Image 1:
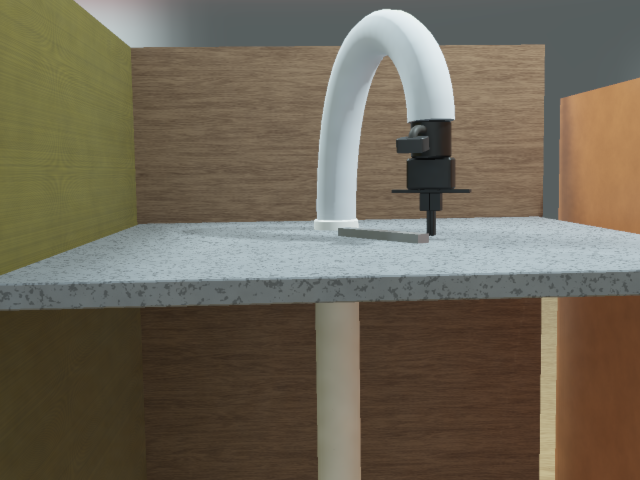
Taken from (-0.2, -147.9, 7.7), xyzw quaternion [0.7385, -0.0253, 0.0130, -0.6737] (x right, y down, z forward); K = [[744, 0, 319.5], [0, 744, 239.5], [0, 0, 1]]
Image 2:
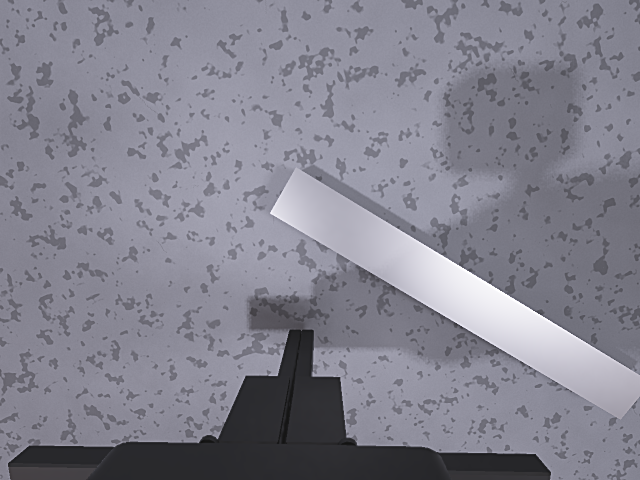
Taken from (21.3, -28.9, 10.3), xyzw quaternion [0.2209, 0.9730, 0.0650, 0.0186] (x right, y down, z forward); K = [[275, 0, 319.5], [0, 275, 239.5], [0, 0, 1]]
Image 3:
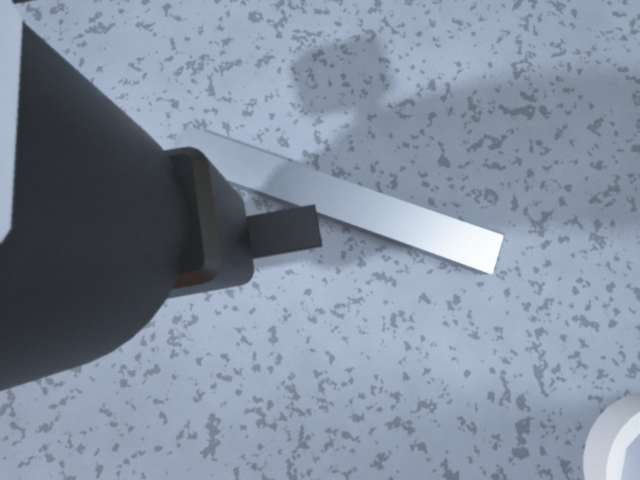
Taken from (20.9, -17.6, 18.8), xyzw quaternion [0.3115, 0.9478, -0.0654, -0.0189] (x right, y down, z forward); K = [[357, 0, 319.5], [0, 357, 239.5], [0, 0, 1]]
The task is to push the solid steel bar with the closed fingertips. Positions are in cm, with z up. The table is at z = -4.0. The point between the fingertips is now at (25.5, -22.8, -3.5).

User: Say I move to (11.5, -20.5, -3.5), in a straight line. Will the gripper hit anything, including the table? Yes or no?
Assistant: Yes

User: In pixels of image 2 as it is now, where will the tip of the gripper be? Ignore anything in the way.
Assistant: (567, 268)

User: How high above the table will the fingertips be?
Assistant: 0.5 cm
